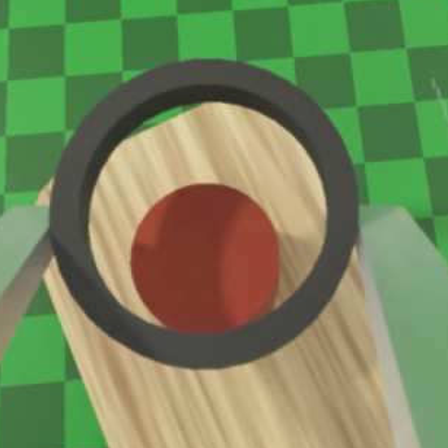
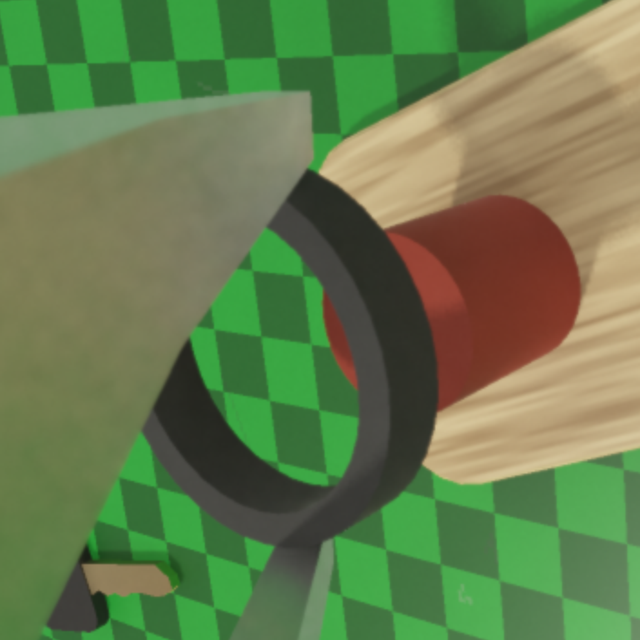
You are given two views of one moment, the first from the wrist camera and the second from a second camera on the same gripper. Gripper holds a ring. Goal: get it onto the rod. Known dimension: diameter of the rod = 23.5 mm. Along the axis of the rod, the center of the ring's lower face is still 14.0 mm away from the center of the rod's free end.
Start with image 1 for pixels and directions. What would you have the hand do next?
It's lined up and straight, so guide it straight on.
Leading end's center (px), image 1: (207, 215)
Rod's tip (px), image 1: (205, 256)
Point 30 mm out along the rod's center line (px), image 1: (189, 214)
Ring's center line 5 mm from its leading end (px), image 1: (205, 207)
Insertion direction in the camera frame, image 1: [0.00, 0.40, 0.92]
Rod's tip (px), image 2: (394, 326)
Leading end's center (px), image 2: (291, 343)
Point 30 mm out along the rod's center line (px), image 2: (204, 406)
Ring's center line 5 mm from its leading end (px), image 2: (258, 356)
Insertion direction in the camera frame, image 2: [0.55, -0.26, 0.79]
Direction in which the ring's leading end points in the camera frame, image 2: [0.55, -0.26, 0.79]
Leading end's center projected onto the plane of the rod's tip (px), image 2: (372, 311)
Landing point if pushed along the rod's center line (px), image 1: (213, 234)
